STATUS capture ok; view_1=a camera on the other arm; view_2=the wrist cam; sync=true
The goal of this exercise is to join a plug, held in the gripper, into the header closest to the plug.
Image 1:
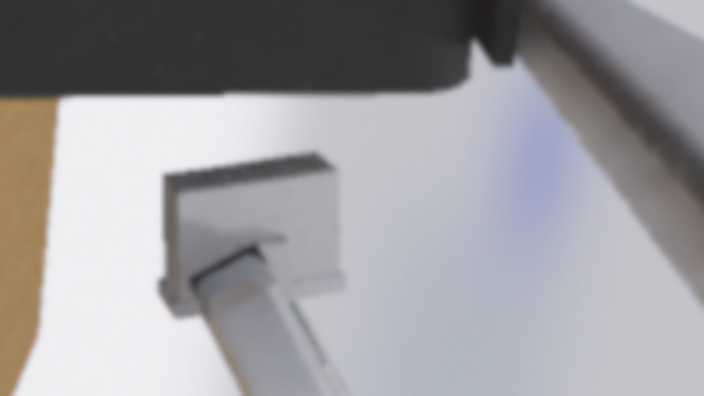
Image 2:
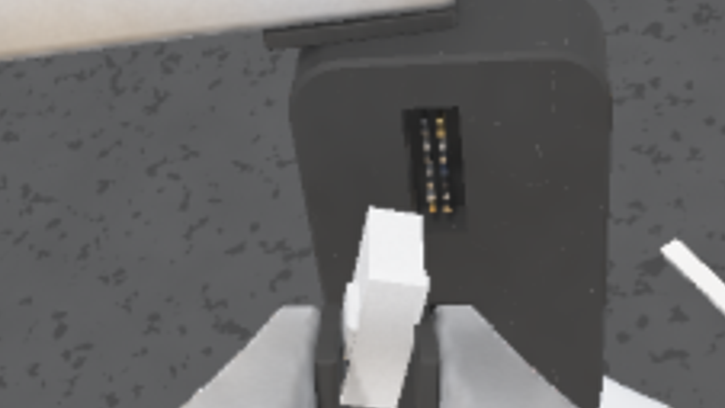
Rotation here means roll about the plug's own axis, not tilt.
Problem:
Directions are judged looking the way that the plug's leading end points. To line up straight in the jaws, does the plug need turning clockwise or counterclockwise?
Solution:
counterclockwise

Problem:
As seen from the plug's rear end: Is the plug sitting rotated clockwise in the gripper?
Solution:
yes

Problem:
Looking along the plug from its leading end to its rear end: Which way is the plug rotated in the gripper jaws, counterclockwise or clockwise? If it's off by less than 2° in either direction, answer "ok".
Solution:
counterclockwise

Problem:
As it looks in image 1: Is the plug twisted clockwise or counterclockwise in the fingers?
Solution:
counterclockwise
